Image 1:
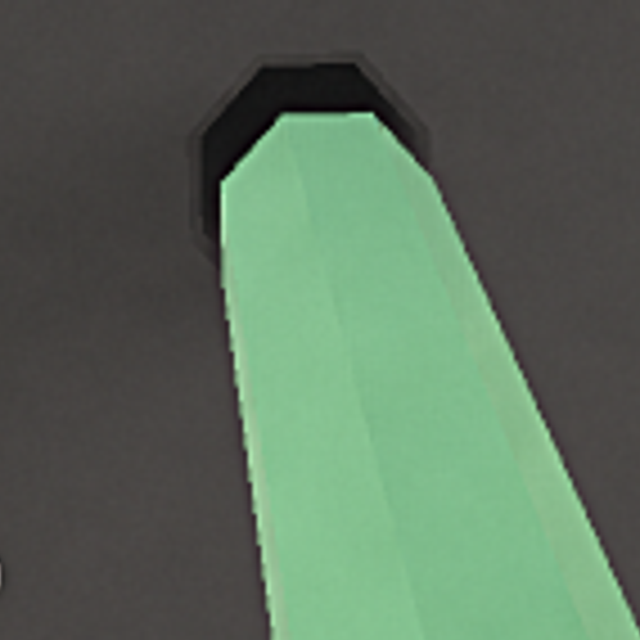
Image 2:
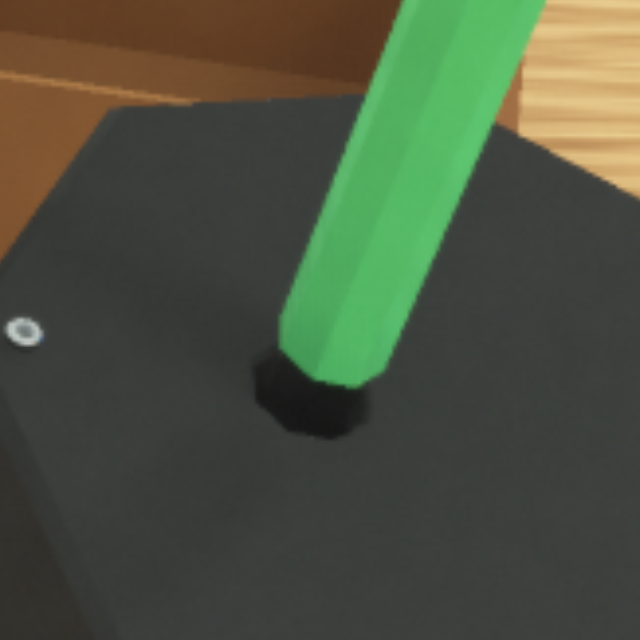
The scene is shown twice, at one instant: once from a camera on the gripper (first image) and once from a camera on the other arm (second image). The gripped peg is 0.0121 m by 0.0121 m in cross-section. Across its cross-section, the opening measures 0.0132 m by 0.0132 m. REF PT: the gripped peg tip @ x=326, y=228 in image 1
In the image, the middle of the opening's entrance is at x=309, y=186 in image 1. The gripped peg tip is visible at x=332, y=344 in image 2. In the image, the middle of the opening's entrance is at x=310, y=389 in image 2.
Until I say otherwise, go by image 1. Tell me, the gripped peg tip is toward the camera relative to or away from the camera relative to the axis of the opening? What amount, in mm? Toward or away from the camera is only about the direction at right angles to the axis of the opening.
0 mm

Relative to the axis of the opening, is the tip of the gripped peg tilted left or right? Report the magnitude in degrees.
0.0 degrees

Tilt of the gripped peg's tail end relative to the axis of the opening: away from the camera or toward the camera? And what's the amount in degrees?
0.0 degrees
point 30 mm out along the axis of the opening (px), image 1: x=357, y=361
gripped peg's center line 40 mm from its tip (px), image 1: x=409, y=518
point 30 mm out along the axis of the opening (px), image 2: x=386, y=206
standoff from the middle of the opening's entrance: 8 mm
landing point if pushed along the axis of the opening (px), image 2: x=312, y=392
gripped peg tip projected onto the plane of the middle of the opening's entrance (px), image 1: x=314, y=188
